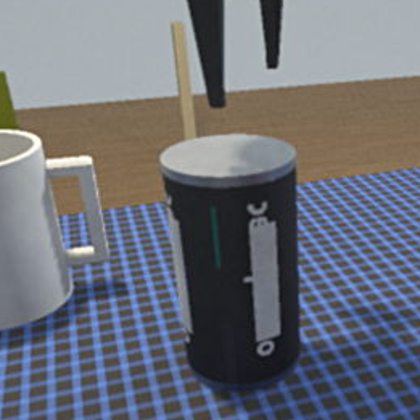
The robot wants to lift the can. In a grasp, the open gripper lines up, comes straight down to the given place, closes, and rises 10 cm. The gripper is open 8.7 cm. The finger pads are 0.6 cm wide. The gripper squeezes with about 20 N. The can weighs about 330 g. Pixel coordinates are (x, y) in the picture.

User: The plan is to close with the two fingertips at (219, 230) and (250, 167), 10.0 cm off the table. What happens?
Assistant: It's held firmly, and lifts cleanly.
